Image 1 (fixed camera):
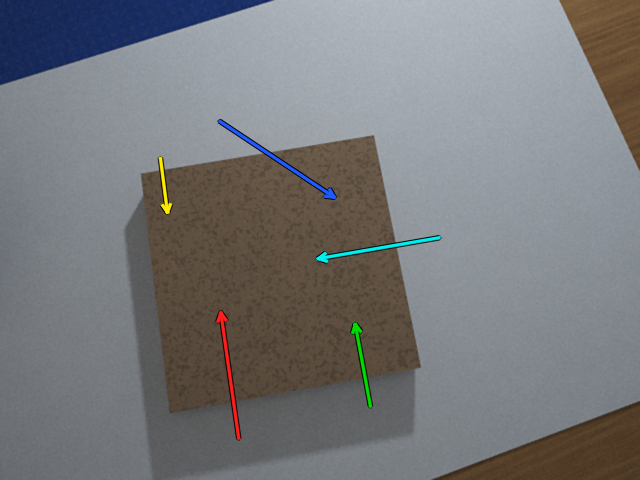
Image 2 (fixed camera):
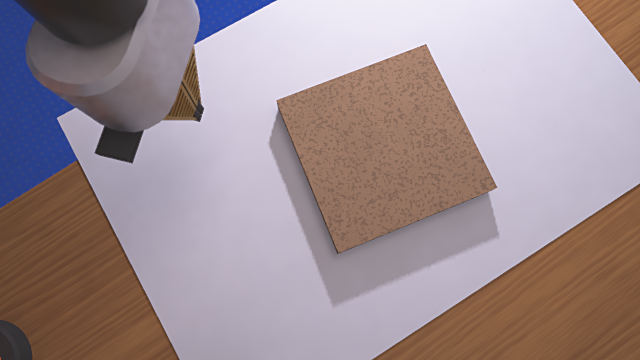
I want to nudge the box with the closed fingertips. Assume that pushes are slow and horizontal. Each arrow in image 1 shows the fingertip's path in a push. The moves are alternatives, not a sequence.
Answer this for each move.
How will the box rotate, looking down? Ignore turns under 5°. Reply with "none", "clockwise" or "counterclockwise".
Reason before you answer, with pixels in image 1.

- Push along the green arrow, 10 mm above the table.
Center of mass: [277, 269]
Path: [370, 406] to [355, 324]
Looking along the push, its line passes 51 mm right of the center of mass.
Pushing on the right turns it counterclockwise.
Answer: counterclockwise

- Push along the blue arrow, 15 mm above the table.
Center of mass: [277, 269]
Path: [219, 121] to [334, 197]
Looking along the push, its line passes 72 mm left of the center of mass.
Pushing on the left turns it clockwise.
Answer: clockwise

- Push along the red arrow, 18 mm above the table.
Center of mass: [277, 269]
Path: [238, 438] to [220, 312]
Looking along the push, its line passes 47 mm left of the center of mass.
Pushing on the left turns it clockwise.
Answer: clockwise
